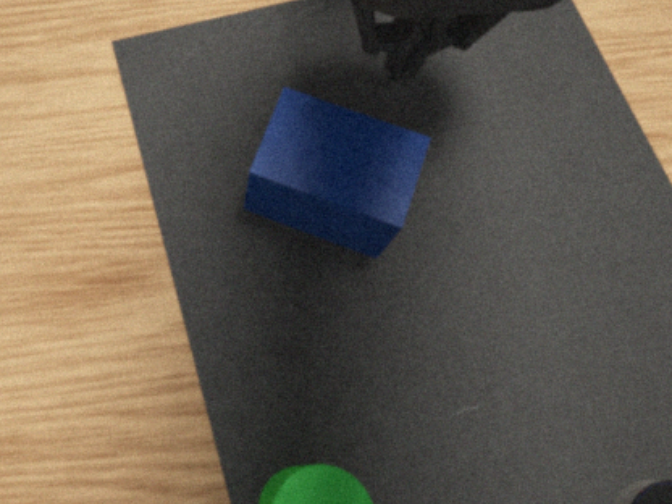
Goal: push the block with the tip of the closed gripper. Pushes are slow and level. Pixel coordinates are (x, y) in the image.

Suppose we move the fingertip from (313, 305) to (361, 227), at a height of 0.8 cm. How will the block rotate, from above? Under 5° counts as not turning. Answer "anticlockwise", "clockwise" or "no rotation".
anticlockwise

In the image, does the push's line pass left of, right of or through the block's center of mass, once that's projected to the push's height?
Right of it

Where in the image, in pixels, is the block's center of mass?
(331, 175)

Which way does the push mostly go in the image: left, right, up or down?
up
